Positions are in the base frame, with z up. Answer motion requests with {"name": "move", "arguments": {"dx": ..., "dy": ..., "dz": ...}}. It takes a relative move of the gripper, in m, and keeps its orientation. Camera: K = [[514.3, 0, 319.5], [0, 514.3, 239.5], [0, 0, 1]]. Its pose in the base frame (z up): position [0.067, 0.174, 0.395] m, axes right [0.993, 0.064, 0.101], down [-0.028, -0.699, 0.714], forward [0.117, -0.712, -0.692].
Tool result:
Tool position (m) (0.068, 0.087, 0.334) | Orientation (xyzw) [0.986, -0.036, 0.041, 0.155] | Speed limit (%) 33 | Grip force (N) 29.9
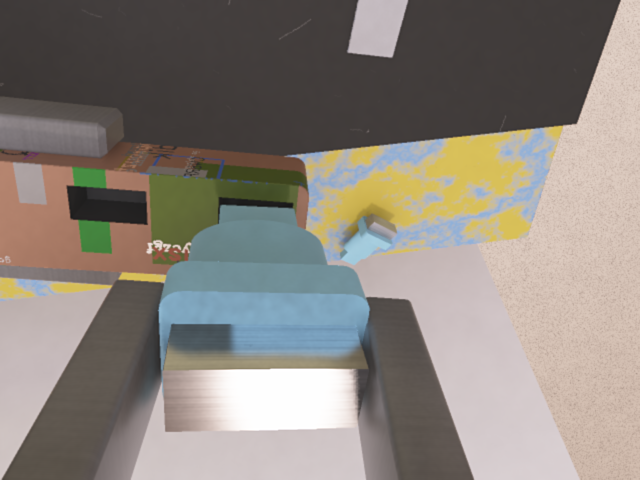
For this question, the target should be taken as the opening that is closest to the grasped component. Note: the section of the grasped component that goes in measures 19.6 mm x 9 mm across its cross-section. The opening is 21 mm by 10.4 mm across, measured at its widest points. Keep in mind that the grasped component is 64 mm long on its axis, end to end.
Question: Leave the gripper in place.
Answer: {"name": "move", "arguments": {"dx": 0.000, "dy": 0.000, "dz": 0.000}}

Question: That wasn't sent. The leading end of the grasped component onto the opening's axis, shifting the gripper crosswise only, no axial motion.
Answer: {"name": "move", "arguments": {"dx": -0.001, "dy": -0.002, "dz": 0.001}}
